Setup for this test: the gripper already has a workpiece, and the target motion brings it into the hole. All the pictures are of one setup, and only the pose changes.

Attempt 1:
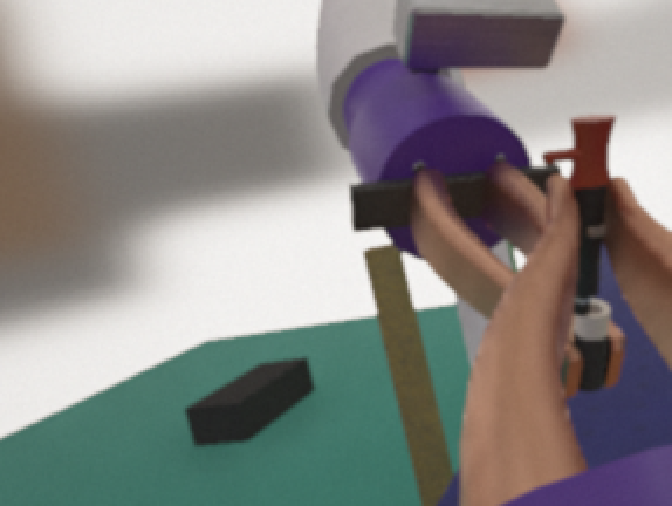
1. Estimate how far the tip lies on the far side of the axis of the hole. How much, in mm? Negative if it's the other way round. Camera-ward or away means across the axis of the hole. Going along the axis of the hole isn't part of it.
-4.2

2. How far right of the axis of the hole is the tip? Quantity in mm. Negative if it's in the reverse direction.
-2.9

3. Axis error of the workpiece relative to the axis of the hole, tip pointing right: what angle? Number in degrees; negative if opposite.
0
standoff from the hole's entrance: 1.0 mm

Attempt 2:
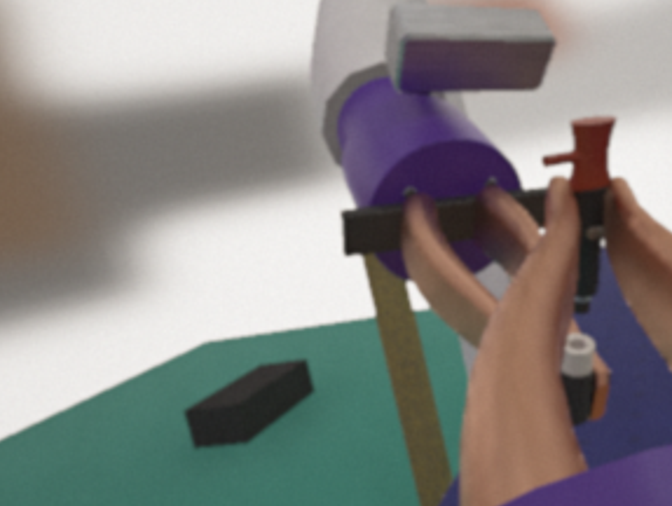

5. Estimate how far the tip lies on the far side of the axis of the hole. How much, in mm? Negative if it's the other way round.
0.0

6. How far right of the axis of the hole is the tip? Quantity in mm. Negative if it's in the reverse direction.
0.0

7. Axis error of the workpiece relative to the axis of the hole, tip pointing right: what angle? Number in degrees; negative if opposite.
0
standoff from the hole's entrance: 10.2 mm

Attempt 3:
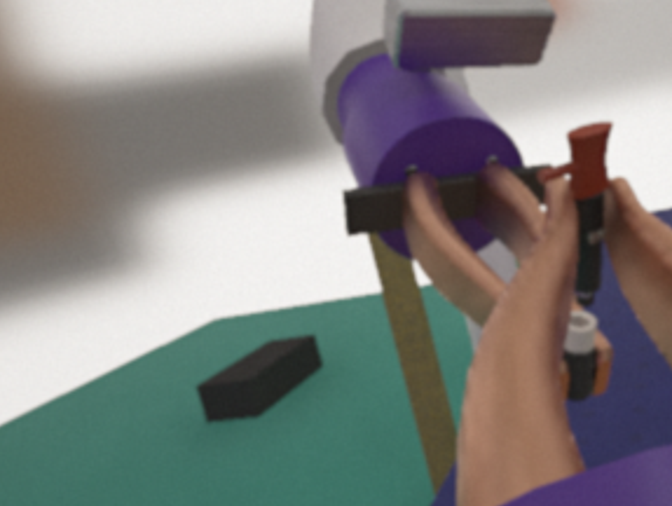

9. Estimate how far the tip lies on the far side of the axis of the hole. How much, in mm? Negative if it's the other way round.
1.8

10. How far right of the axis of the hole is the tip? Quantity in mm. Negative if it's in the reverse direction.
1.0

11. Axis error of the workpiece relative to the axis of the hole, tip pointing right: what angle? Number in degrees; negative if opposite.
2
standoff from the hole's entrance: 4.9 mm

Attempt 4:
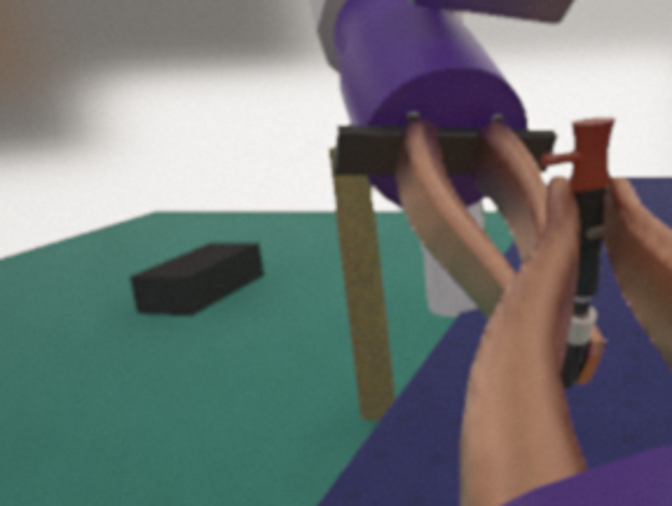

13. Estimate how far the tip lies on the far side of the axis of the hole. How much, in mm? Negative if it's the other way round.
-0.1

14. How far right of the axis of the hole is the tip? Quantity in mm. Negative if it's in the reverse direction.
0.0

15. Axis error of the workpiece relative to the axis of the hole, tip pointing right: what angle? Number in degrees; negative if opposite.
11
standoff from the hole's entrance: 0.9 mm

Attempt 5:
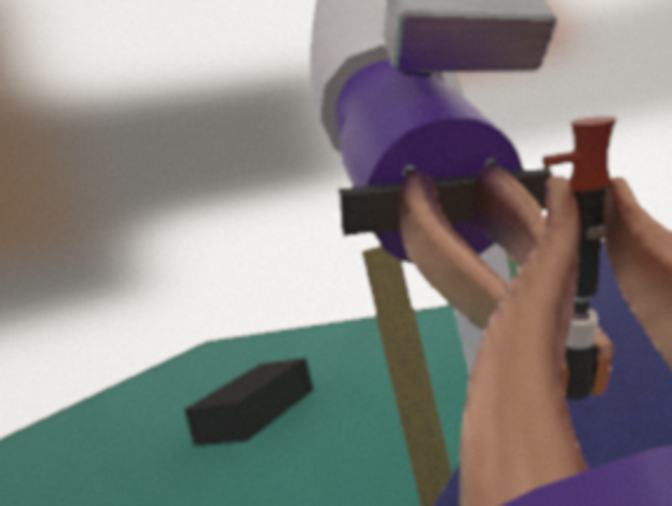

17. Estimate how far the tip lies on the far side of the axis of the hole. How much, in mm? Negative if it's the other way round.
0.0

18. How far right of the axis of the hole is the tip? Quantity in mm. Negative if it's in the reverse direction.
0.0

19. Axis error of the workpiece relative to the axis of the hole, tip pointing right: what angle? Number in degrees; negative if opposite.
0
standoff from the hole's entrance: 1.7 mm

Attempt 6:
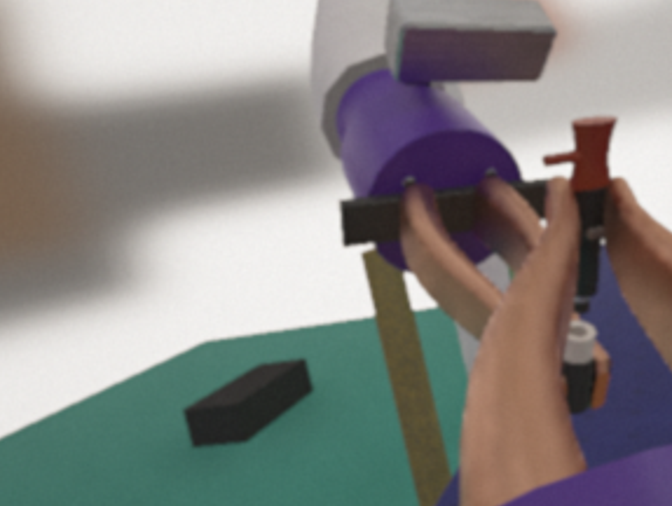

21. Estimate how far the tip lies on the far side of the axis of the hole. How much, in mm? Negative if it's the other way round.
0.1

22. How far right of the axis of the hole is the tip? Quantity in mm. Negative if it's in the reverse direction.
0.0

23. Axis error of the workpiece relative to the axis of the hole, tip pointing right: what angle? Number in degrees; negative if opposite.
0
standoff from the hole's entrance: 6.2 mm

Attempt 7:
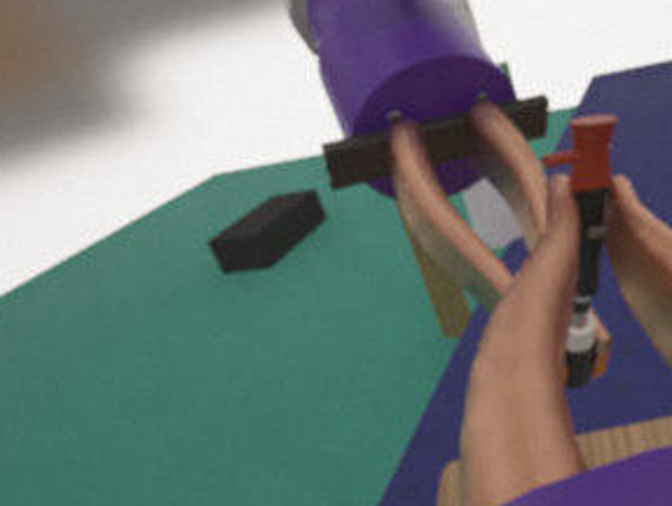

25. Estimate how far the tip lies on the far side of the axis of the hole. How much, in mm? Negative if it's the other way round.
1.8

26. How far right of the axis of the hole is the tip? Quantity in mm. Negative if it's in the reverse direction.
0.3
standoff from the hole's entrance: 2.2 mm

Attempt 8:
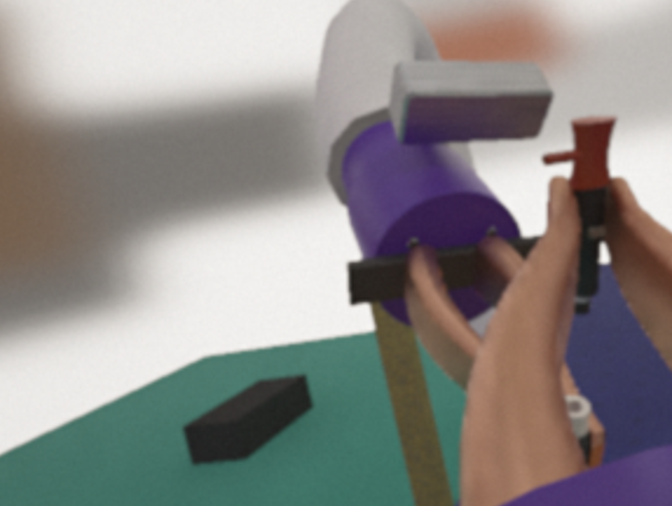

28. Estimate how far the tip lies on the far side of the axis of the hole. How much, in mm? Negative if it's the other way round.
-1.4

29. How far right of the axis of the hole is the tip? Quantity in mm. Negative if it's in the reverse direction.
-0.1

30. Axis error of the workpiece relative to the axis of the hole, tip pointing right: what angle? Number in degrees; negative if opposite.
0
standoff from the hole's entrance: 30.5 mm
